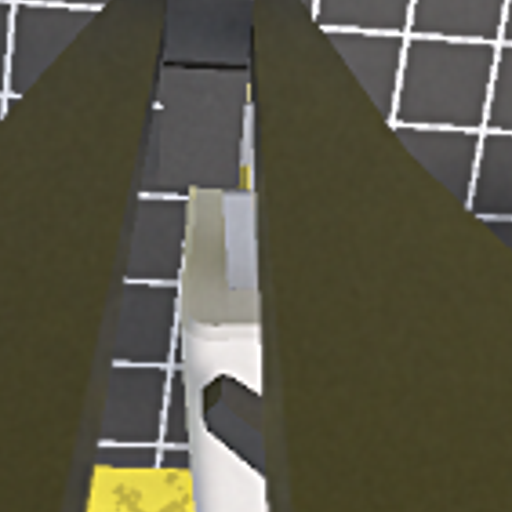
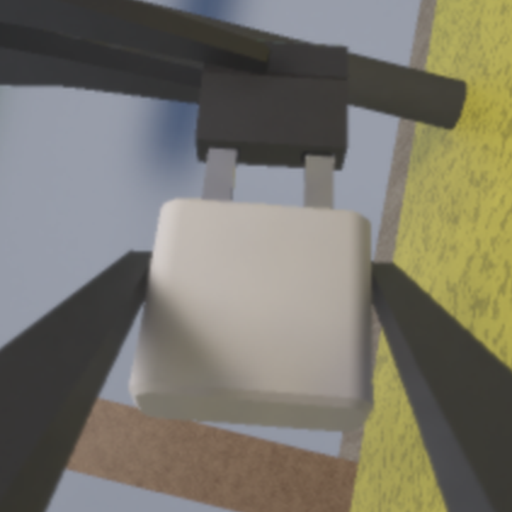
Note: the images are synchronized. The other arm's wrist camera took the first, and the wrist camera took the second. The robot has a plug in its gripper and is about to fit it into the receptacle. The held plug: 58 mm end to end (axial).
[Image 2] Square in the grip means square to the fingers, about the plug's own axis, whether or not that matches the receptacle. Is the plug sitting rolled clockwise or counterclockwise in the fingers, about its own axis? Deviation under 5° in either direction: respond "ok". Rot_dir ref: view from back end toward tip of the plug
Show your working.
Across its tip, its midline runs from (209, 151) to (333, 161)
Square in the fingers, that would run from (209, 151) to (333, 160)
So it's rolled about 0°
Answer: ok
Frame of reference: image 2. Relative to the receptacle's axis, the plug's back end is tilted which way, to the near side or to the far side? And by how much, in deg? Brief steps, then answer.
Tip at (271, 156)
50 mm back along its center line: (253, 371)
If it were straight, that would be at (258, 379)
The difference has a component of 6.4 px to the near side
At about 1.19 px/mm, that's 6.4 / 1.19 = 5.4 mm
Its back end leans asin(5.4 / 50) = 6° that way, so its tip points to the far side
Answer: 6° to the near side
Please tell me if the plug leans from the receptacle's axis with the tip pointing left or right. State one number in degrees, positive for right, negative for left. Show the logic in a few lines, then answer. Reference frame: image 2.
Tip at (271, 156)
50 mm back along its center line: (253, 371)
If it were straight, that would be at (258, 379)
The difference has a component of 5.4 px left
At about 5.22 px/mm, that's 5.4 / 5.22 = 1.0 mm
Its back end leans asin(1.0 / 50) = 1° that way, so its tip points right
Answer: 1
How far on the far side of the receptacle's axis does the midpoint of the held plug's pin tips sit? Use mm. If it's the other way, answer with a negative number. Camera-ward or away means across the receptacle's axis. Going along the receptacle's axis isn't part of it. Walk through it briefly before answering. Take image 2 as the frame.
Image 2: tip at (271, 156), receptacle at (270, 155)
Image 1: tip at (237, 131), receptacle at (203, 111)
Let g be the gap along the axis, d the offset away from image 2's camera, and s the offset to the right in image 2
s ≈ 0.2 mm
In image 2 it looks 0.2 mm out along the axis: 0.87 g + 0.5 d = 0.2
In image 1 it looks 5.5 mm across the axis (right is positive): -1.0 d = 5.5
Solving: g = 3.4 mm, d = -5.5 mm
Answer: -5.5
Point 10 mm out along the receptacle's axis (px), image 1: (199, 166)
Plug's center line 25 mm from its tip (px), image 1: (244, 263)
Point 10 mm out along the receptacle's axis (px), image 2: (268, 193)
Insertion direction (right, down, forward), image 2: [0.05, -0.88, 0.46]
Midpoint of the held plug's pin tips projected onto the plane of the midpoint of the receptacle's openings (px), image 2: (272, 143)
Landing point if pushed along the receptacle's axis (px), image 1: (239, 113)
